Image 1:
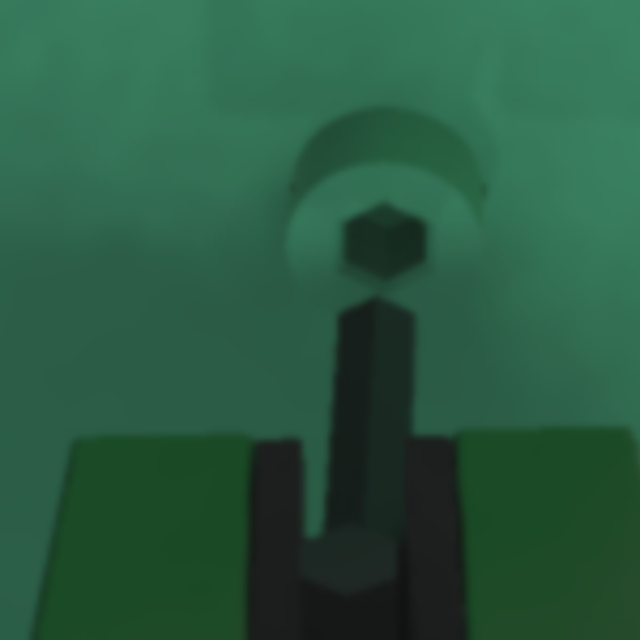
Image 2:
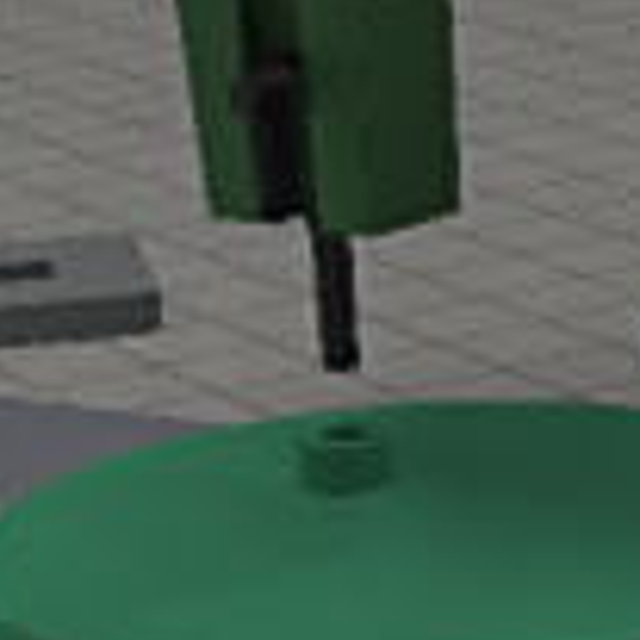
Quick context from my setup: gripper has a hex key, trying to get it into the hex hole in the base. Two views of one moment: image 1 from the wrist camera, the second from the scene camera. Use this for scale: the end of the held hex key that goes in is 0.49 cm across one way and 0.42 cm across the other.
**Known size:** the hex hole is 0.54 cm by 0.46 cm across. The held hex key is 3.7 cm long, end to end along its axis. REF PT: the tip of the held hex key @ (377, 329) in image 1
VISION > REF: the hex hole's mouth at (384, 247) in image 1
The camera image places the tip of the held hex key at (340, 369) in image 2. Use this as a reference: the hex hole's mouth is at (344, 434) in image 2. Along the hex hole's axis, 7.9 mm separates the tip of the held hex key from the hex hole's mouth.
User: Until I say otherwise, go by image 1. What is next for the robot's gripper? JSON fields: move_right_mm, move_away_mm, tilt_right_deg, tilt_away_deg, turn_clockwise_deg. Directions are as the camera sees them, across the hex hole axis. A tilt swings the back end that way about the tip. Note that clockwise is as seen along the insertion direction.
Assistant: {"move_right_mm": 0.2, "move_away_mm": 0.0, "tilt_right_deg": 0, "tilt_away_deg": 0, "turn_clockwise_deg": 0}
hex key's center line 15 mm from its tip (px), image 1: (368, 502)
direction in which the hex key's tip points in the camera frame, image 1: [0.05, -0.39, 0.92]
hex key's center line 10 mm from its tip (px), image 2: (334, 286)
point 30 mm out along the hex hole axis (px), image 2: (326, 184)
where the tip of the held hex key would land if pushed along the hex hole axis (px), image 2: (345, 434)
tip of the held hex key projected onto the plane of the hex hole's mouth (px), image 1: (381, 246)
